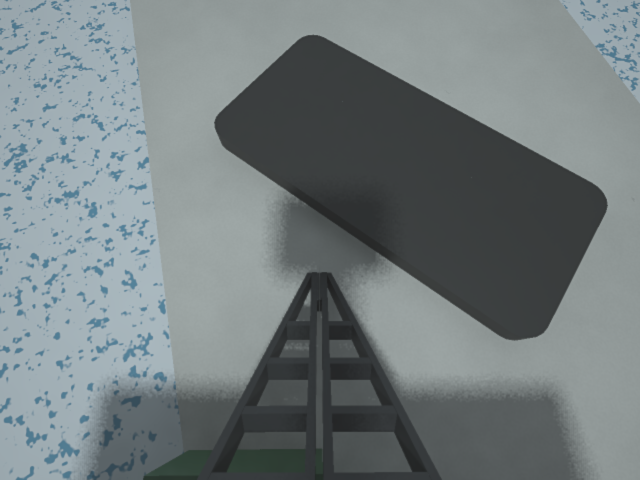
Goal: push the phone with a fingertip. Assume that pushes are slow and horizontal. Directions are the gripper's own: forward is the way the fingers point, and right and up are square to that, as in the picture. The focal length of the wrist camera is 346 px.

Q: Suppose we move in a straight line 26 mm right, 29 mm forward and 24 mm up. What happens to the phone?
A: It slides along with almost no turn.

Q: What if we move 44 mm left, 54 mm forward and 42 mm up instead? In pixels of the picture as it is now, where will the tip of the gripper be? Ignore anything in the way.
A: [216, 124]
